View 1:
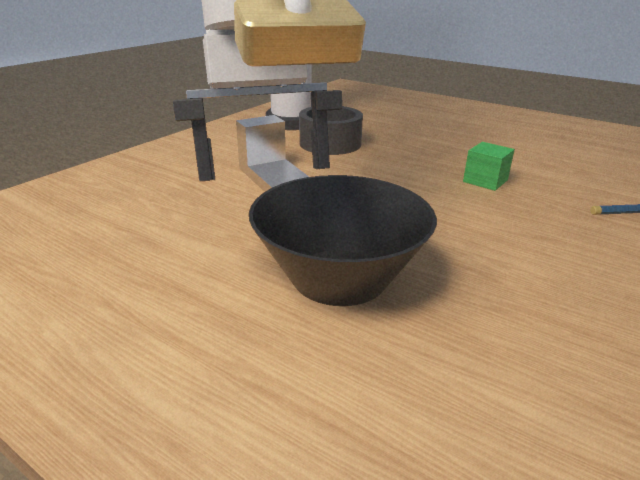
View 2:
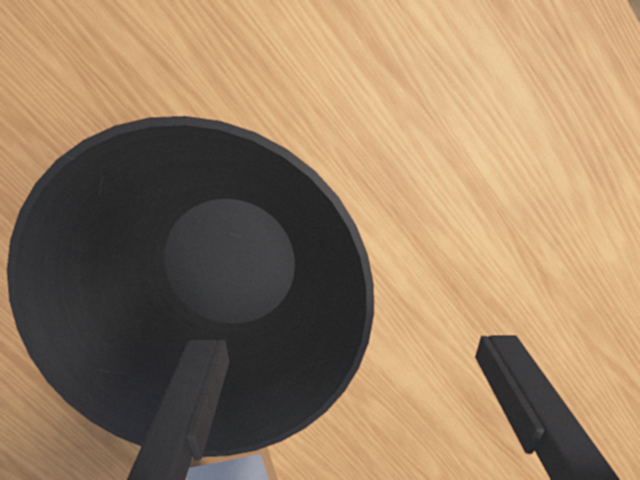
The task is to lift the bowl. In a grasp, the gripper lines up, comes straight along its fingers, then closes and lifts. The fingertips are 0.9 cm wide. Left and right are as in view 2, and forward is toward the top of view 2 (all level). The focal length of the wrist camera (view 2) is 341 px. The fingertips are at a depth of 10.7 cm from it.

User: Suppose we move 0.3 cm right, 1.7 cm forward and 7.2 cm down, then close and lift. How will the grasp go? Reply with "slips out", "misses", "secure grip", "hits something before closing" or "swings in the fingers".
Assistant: swings in the fingers
